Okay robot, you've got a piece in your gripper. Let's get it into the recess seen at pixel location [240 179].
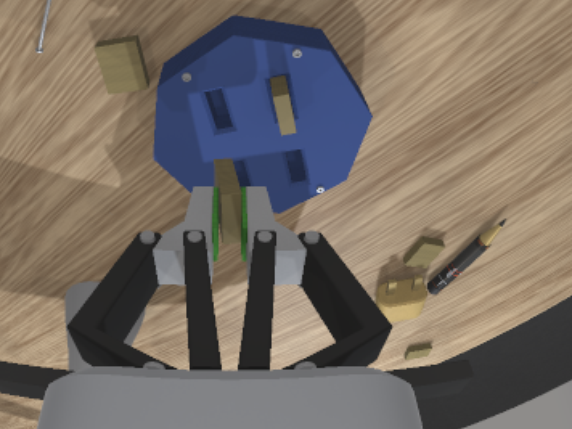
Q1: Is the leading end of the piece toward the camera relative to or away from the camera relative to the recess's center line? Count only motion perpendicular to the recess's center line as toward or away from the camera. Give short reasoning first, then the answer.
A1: Leading end at [223, 182], recess at [240, 179]
Gap along the axis ≈ 43.0 mm
Pushed straight in, it lands at [224, 121]
Its miss has a component of 58.2 px toward the camera
Scale that way ≈ 1.52 px/mm
Offset = 58.2 / 1.52 = 38.3 mm
Final answer: toward
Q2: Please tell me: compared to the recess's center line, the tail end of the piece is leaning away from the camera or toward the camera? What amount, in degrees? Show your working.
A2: If it were straight, the piece would be seen about 43° from end-on
It's seen about 30° from end-on
Its tail end leans 43 - 30 = 13° toward the camera, so its leading end points away from the camera
Final answer: 13 degrees toward
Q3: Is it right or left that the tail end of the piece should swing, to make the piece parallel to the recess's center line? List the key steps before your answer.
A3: Leading end at [223, 182]
20 mm back along its center line: [229, 208]
If it were straight, that would be at [222, 218]
The difference has a component of 6.6 px right
At about 2.68 px/mm, that's 6.6 / 2.68 = 2.5 mm
Its tail end leans asin(2.5 / 20) = 7° that way, so its leading end points left
Final answer: left
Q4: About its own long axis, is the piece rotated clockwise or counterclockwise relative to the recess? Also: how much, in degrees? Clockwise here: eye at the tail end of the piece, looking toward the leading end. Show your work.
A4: Across its leading end, its midline runs from [214, 182] to [232, 181]
Matched to the recess, that would run from [215, 184] to [231, 179]
So it's rolled about 14° clockwise
Final answer: 14 degrees clockwise
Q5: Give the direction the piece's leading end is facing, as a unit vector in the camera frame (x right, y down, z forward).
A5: [-0.12, -0.45, 0.89]
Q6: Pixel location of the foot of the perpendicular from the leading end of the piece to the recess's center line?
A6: [242, 241]
